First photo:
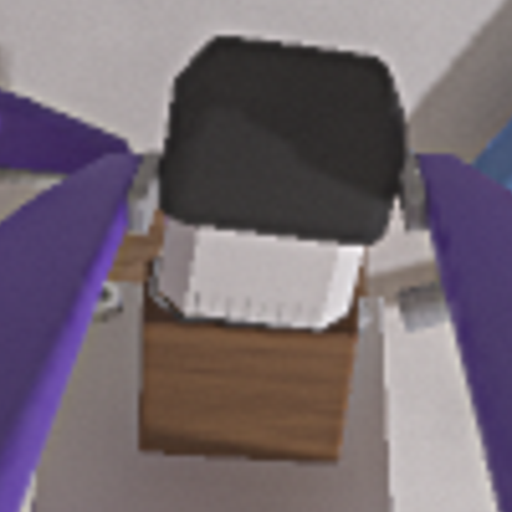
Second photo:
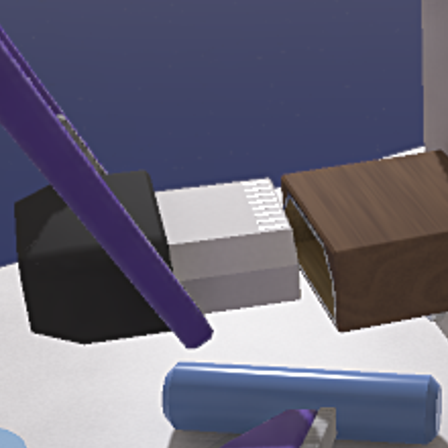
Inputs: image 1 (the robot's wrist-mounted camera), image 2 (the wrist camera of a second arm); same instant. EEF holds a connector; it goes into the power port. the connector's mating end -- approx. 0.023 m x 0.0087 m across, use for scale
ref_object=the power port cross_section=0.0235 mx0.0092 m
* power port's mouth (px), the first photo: (250, 295)
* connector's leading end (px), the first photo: (252, 297)
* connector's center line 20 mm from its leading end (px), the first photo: (278, 172)
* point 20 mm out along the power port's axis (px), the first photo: (260, 172)
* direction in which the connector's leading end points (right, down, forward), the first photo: [-0.16, 0.78, 0.60]
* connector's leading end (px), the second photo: (283, 231)
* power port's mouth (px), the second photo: (308, 251)
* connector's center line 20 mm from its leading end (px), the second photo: (133, 251)
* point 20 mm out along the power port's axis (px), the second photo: (163, 277)
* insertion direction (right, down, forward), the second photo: [0.92, -0.20, 0.33]
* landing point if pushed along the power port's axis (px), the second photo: (306, 227)
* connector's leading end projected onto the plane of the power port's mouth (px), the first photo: (251, 316)
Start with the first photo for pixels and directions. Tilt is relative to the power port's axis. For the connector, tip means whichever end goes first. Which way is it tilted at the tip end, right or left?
left
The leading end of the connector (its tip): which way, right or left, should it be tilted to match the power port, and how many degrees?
Right, 5°
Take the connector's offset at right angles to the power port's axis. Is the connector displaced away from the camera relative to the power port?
No
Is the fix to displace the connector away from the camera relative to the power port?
Yes
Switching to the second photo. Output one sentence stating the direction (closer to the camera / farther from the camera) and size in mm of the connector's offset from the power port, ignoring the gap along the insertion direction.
The connector is 1.5 mm closer to the camera.
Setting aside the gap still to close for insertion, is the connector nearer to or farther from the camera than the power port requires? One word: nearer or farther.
nearer
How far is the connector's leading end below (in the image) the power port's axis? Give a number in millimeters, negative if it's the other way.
-3.3
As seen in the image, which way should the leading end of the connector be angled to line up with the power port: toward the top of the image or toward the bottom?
top
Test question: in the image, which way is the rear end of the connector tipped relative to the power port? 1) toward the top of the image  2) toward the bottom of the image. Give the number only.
1
